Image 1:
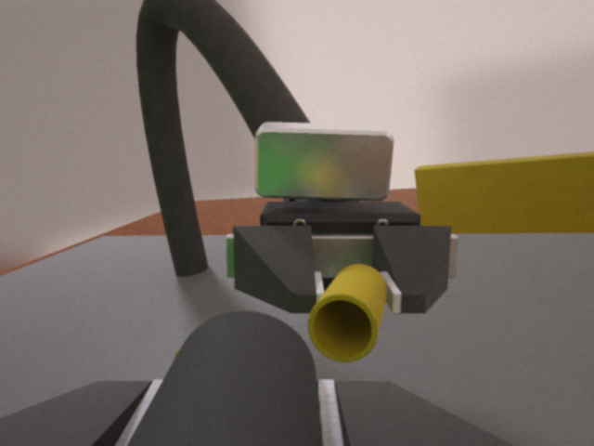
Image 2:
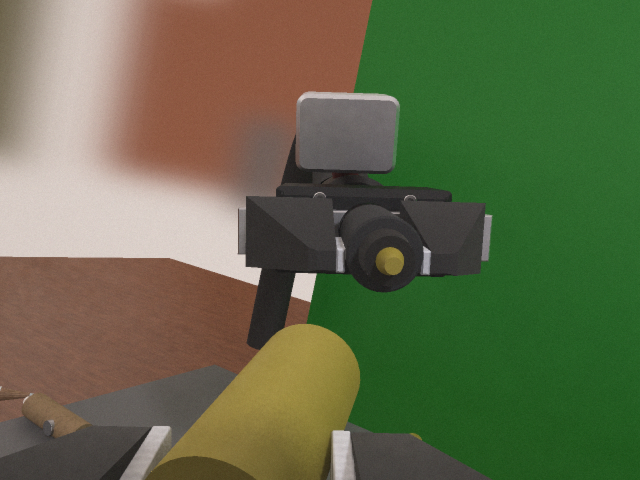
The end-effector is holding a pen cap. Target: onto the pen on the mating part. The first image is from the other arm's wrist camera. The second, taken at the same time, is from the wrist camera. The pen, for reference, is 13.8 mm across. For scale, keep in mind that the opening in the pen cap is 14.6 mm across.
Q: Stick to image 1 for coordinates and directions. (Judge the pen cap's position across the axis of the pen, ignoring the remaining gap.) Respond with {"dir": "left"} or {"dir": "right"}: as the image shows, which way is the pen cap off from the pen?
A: {"dir": "right"}
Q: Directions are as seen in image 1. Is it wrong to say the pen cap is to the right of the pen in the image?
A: No
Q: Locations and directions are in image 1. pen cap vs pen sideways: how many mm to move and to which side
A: 17.9 mm, left
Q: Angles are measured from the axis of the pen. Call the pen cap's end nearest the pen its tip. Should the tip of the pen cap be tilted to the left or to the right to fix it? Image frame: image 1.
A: The tip should be tilted to the right.
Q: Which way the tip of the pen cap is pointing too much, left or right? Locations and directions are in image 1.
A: It points too much to the left.
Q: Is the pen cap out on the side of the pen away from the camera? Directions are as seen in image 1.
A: Yes
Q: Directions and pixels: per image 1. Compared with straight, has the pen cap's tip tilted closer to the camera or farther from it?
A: Closer to the camera.
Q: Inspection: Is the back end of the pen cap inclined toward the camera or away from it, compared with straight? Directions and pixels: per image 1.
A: The back end is inclined 4° away from the camera.
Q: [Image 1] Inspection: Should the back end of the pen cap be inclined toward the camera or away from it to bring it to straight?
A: The back end should be inclined 4° toward the camera.
